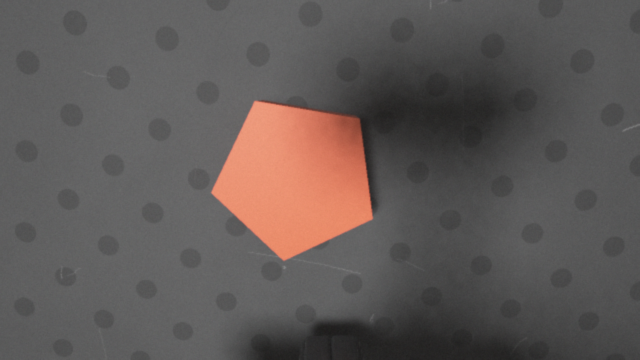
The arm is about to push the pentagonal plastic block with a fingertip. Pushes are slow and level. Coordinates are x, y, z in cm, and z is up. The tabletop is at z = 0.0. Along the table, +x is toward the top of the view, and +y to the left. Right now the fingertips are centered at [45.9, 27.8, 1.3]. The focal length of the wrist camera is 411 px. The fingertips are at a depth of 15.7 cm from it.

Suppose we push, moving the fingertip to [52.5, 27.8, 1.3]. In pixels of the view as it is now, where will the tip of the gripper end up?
[332, 189]

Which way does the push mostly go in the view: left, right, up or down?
up

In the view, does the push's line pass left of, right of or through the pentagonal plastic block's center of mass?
Right of it

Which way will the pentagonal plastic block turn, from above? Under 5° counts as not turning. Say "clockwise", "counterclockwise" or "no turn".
counterclockwise
